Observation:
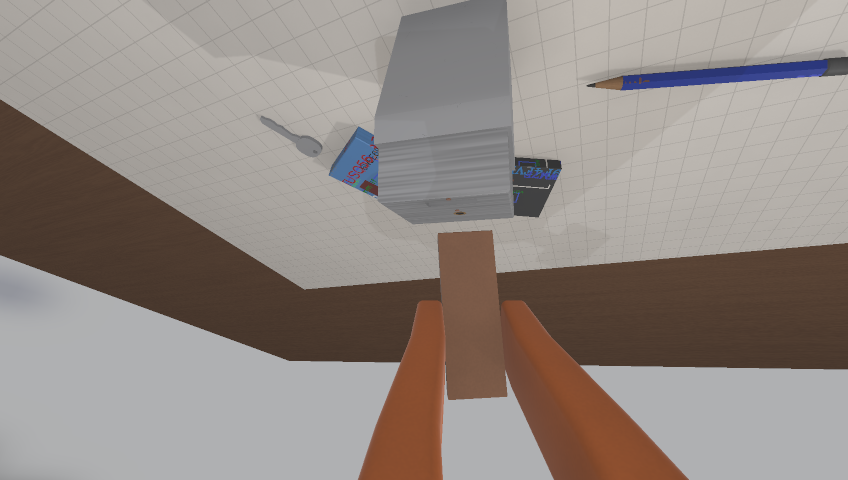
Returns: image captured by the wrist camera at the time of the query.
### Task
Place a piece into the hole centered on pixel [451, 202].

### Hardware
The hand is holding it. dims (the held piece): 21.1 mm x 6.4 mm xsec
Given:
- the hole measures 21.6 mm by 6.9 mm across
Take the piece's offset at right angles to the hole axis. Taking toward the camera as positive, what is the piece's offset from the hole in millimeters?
5.6 mm
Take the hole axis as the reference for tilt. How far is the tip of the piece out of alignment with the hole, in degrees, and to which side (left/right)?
3 degrees, left
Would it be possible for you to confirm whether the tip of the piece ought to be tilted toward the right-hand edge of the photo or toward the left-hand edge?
It ought to be tilted toward the right-hand edge.
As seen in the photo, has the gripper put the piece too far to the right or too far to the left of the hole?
It has put it too far to the right.
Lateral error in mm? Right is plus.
4.9 mm
